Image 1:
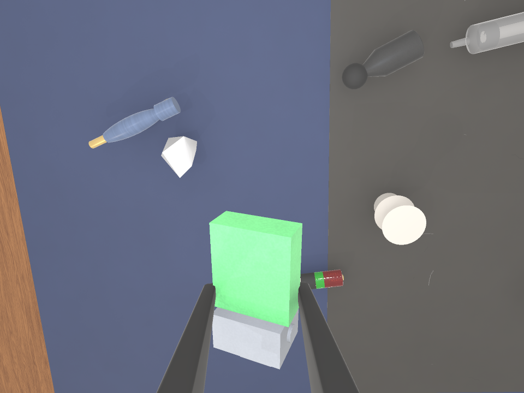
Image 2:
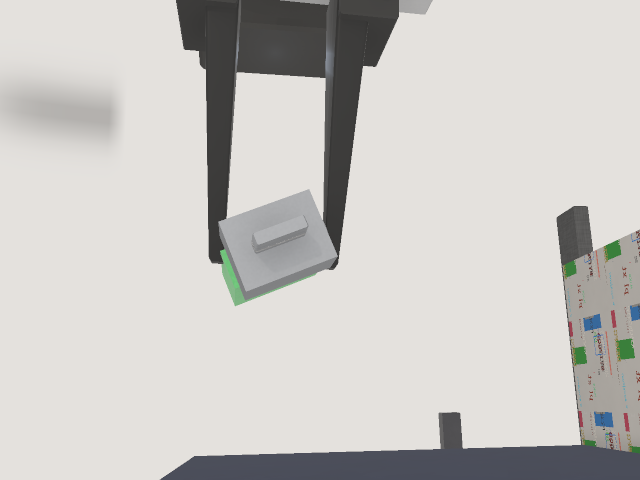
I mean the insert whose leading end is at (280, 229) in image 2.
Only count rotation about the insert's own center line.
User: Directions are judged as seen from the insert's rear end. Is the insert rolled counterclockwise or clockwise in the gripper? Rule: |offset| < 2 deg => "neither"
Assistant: clockwise

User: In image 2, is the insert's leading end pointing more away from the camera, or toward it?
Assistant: toward

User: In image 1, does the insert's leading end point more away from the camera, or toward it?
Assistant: away
